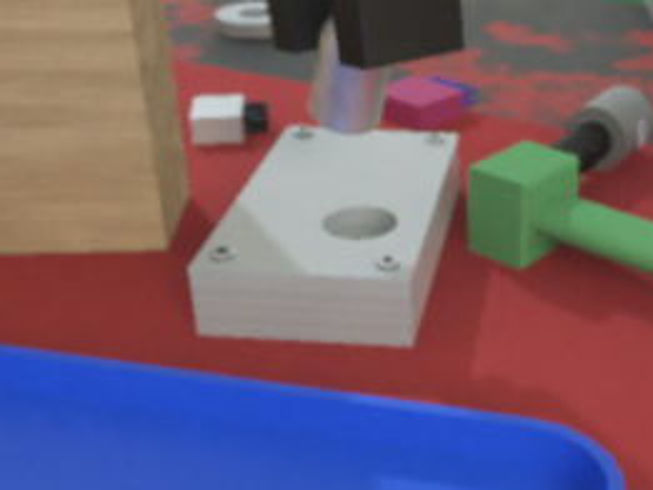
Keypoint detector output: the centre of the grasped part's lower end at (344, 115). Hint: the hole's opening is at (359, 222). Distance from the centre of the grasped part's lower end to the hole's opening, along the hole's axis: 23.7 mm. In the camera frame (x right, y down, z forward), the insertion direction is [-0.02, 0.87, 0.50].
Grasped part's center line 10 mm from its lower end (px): (351, 76)
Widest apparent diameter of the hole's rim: 76 px
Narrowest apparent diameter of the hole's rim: 33 px
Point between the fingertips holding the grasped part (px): (365, 49)
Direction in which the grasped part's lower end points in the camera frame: [-0.26, 0.72, 0.65]
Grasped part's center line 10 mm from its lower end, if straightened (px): (341, 70)
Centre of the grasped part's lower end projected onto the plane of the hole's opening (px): (350, 214)
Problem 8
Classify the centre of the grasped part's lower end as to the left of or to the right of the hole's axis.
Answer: Left
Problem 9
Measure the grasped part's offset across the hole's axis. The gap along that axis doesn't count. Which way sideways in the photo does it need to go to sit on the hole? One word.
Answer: right
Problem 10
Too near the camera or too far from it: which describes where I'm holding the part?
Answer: Too far from it.
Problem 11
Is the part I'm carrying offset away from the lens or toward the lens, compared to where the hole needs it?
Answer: It's offset away from the lens.
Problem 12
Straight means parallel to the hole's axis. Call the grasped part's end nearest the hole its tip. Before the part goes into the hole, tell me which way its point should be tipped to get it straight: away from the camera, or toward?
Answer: Toward
